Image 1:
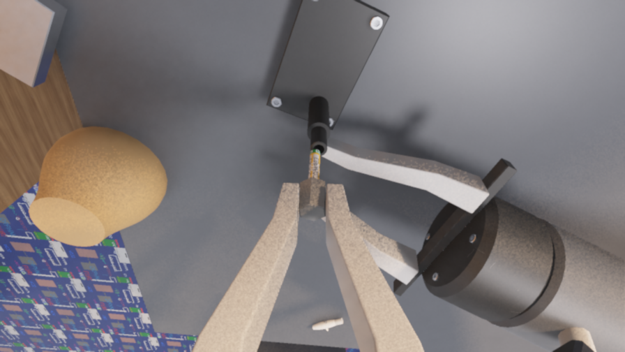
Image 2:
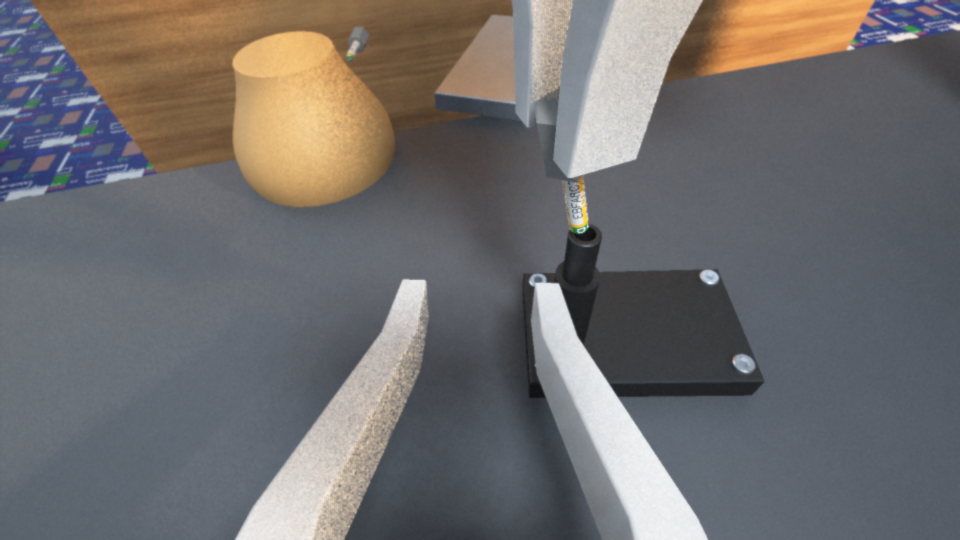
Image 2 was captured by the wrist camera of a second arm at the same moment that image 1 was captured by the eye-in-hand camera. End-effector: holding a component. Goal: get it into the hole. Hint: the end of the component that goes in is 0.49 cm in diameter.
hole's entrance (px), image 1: (318, 149)
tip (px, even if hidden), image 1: (315, 152)
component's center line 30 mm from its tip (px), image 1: (312, 200)
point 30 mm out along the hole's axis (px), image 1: (318, 186)
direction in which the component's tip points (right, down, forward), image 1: [0.04, -0.75, 0.66]
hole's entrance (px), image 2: (585, 233)
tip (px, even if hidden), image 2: (578, 227)
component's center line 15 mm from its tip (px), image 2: (573, 185)
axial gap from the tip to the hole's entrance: 1 mm
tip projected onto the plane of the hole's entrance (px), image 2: (578, 230)
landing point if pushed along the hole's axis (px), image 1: (315, 151)
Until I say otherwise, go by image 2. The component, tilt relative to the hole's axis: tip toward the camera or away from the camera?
away
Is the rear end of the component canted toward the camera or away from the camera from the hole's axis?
toward
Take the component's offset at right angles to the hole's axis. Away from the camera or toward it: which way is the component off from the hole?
away
